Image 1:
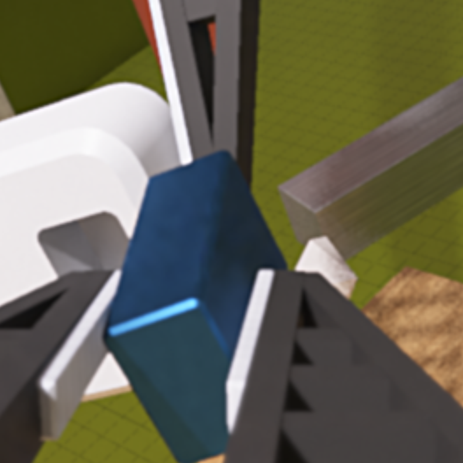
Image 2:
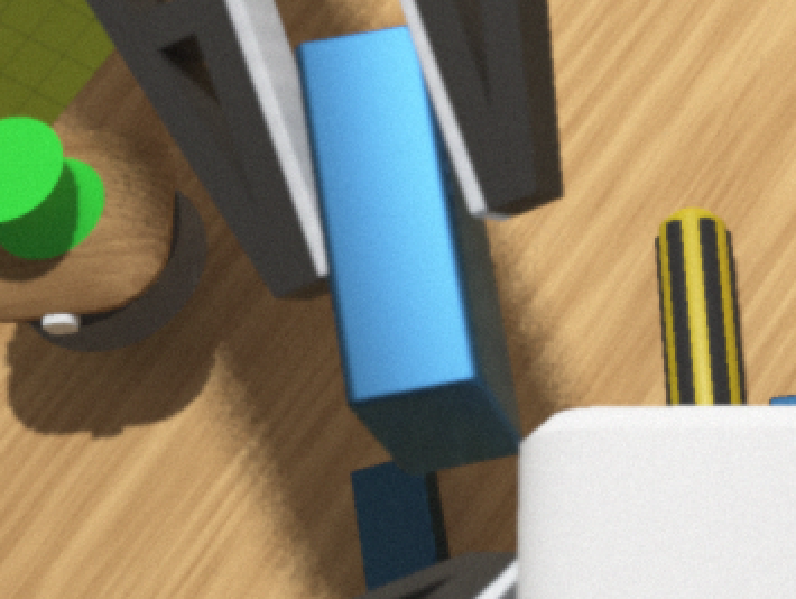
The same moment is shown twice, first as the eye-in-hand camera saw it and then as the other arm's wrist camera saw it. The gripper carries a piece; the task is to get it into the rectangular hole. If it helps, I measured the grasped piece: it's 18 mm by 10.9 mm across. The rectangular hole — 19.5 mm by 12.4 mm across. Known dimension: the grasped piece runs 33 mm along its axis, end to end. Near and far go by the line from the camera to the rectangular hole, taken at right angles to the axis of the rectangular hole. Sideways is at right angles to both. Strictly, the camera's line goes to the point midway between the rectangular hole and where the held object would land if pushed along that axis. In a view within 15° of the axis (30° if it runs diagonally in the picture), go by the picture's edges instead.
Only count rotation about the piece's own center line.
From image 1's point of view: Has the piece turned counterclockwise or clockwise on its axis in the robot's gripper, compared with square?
counterclockwise
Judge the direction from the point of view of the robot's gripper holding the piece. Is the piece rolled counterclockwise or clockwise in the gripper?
counterclockwise
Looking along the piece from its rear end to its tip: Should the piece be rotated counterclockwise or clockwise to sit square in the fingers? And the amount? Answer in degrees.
22 degrees clockwise
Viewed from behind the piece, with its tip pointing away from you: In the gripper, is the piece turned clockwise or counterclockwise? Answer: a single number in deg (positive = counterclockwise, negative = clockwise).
22
